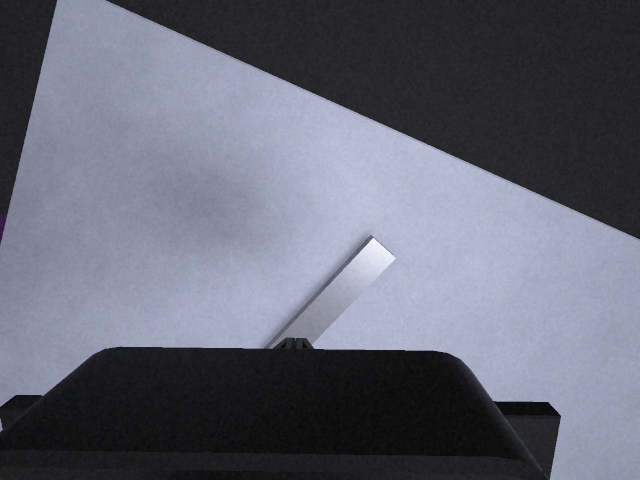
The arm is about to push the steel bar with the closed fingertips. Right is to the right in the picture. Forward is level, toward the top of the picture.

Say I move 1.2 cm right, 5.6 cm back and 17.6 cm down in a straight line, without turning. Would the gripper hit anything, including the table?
No
